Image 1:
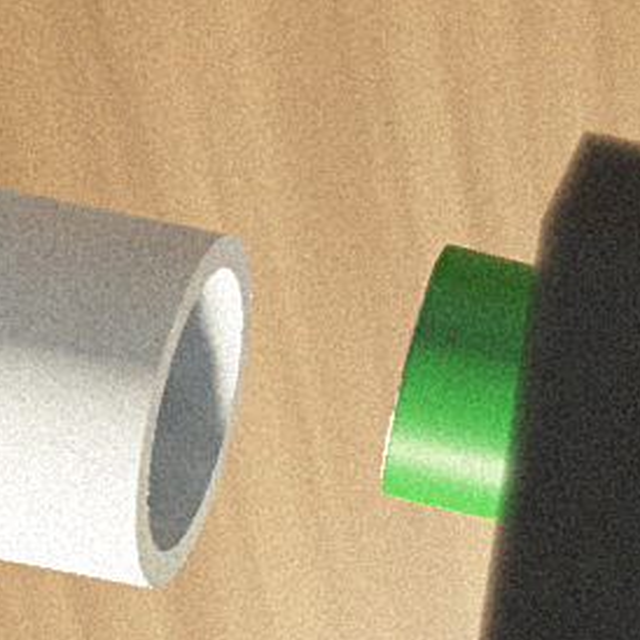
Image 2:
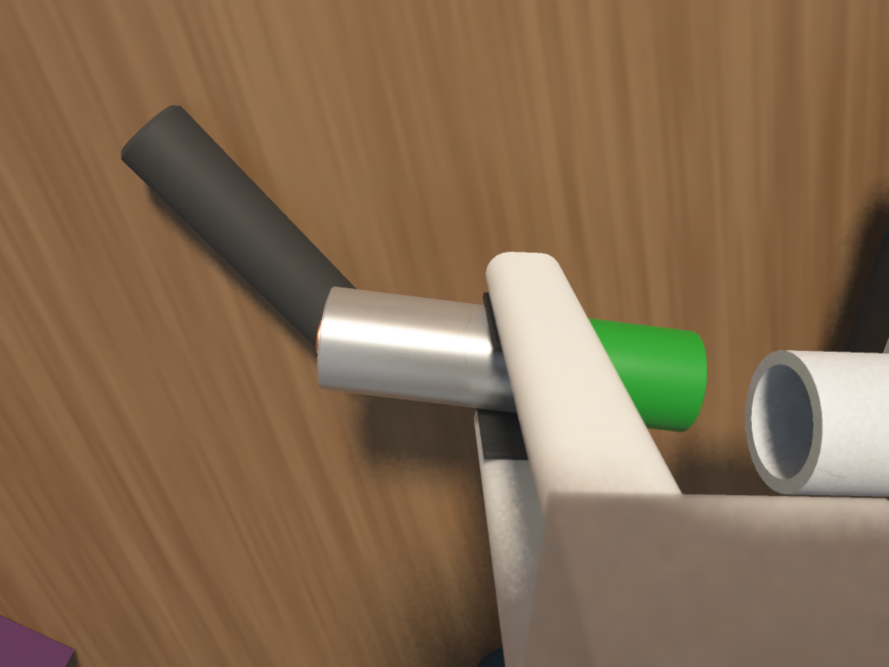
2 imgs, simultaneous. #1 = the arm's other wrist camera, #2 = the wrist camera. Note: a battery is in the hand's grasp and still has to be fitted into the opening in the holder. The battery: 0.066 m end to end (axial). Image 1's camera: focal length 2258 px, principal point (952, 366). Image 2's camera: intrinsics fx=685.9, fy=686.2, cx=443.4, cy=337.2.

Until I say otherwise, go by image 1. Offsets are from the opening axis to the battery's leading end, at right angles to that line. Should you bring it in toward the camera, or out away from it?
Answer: In toward the camera
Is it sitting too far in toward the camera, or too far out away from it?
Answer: Too far out away from it
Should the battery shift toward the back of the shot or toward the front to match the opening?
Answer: Toward the front
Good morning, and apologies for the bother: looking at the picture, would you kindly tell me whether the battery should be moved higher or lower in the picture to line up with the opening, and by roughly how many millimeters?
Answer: Lower, by 6 mm
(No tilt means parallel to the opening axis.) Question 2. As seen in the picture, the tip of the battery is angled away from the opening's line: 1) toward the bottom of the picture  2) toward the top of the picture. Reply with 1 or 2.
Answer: 2
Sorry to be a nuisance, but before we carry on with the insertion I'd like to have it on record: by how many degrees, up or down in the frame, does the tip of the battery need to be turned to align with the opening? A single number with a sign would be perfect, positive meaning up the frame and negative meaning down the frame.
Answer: -2°
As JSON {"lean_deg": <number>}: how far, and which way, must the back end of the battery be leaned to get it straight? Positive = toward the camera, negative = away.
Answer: {"lean_deg": 5}
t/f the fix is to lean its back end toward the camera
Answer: true
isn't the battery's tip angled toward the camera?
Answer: yes
